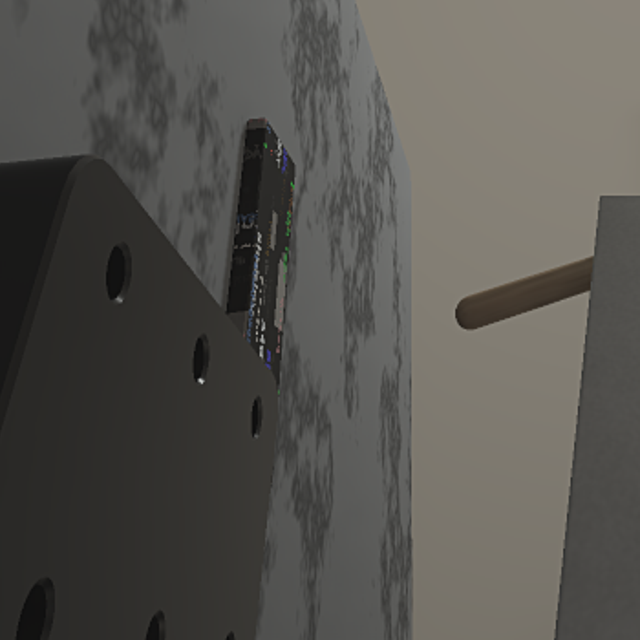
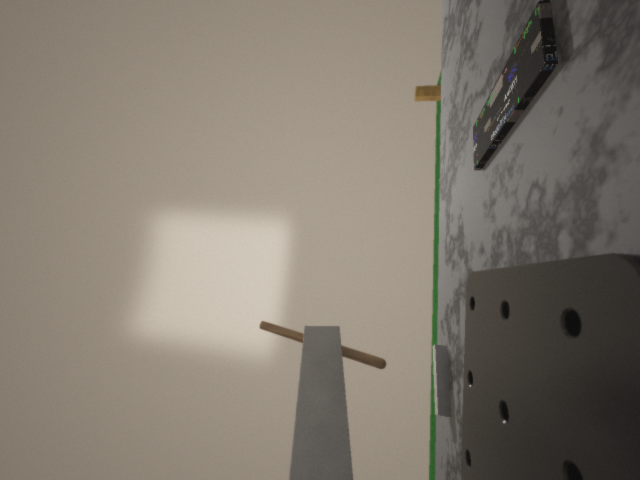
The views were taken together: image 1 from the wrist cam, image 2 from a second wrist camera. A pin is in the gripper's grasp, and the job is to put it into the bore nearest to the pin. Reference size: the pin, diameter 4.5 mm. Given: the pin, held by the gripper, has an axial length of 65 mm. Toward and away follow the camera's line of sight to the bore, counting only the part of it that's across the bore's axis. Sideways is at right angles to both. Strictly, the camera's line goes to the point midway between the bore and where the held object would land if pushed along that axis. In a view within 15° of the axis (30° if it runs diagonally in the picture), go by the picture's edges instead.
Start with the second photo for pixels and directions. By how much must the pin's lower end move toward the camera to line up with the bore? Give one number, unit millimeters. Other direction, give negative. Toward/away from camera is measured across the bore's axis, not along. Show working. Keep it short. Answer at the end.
The second photo: leading end at (386, 365), bore at (470, 378)
The first photo: leading end at (455, 317), bore at (201, 359)
Let g be the gap along the axis, d the offset away from the second photo's camera, and s the offset downward in the second photo
s ≈ 0.0 mm
In the second photo it looks 31.6 mm out along the axis: 0.96 g + 0.29 d = 31.6
In the first photo it looks -0.5 mm across the axis (down is positive): -1.0 d - 0.07 s = -0.5
Solving: g = 32.8 mm, d = 0.5 mm
=> 0.5

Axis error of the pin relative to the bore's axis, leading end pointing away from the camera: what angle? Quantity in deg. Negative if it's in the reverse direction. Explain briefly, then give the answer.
If it were straight, the pin would be seen about 87° from end-on
It's seen about 97° from end-on
Its back end leans 97 - 87 = 10° away from the camera, so its leading end points toward the camera
=> -10

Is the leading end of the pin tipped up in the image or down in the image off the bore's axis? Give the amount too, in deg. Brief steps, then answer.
Leading end at (386, 365)
50 mm back along its center line: (286, 332)
If it were straight, that would be at (275, 347)
The difference has a component of 17.0 px up in the image
At about 2.21 px/mm, that's 17.0 / 2.21 = 7.7 mm
Its back end leans asin(7.7 / 50) = 9° that way, so its leading end points down in the image
=> Down, 9 deg
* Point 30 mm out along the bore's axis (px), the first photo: (434, 325)
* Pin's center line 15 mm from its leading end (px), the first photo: (558, 284)
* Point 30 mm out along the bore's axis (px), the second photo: (393, 366)
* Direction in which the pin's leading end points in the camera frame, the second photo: [0.90, 0.14, -0.42]
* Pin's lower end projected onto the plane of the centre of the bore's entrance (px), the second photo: (469, 378)
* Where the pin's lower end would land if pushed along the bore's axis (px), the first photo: (201, 354)

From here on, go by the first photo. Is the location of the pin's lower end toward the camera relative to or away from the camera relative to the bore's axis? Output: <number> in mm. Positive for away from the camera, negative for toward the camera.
0.1
